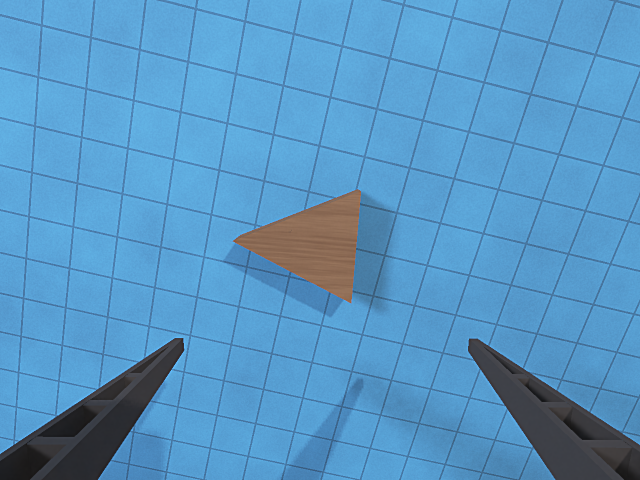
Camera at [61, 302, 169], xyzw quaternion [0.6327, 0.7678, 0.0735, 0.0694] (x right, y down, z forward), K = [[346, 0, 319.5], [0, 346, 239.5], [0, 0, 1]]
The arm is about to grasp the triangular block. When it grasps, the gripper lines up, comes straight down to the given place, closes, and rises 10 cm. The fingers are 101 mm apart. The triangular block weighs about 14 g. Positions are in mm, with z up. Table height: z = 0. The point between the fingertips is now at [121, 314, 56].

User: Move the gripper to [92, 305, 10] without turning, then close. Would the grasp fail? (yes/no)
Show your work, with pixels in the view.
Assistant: Open fingertips: [211, 237] and [426, 236]
Their height above the table: 10 mm
Way in: clear.
The fingers overlap it by 6 mm from their tips.
Width at the pads: 56 mm
Once gripped, the pads press on it head-on.
Weight: about 14 g
Center of mass: [315, 242], 12 mm horizontally from the middle of where it's gripped
The pads can hold that.
Answer: no

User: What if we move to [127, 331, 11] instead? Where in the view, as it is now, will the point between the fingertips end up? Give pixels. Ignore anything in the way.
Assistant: [356, 315]

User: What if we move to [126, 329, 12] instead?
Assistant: [352, 313]
